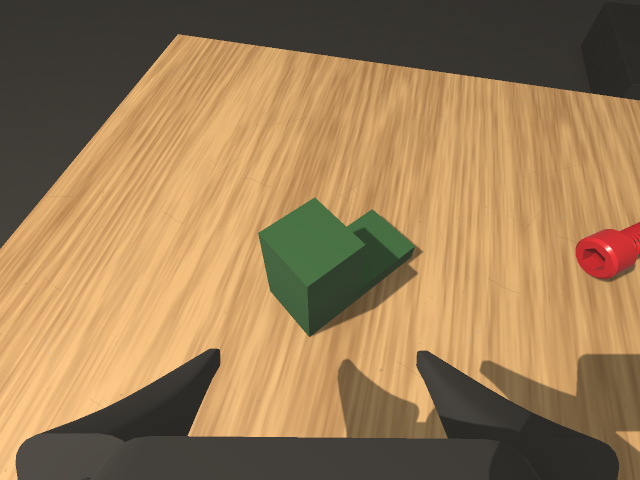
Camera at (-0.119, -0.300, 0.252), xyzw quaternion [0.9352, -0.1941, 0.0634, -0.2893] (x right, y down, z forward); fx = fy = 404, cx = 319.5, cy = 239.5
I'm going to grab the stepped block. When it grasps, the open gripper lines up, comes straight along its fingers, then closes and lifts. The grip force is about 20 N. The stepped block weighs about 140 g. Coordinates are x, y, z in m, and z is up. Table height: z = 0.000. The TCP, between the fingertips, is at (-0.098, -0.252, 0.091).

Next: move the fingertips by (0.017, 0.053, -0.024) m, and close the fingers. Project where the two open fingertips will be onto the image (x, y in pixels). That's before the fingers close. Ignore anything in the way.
(233, 269) and (383, 270)

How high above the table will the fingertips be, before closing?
0.067 m

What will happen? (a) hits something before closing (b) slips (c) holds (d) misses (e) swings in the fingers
b

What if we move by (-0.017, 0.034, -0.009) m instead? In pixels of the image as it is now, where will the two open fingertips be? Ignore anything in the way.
(167, 311) and (341, 312)

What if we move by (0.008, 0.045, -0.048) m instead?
(228, 306) and (369, 308)

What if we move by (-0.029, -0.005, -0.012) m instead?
(159, 407) and (354, 408)

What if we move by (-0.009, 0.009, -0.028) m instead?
(208, 365) and (377, 367)

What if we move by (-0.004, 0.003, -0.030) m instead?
(222, 375) and (392, 376)

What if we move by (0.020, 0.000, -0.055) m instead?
(278, 375) and (428, 377)

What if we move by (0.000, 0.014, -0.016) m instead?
(219, 340) and (392, 342)

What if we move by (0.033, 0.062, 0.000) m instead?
(251, 218) and (409, 220)
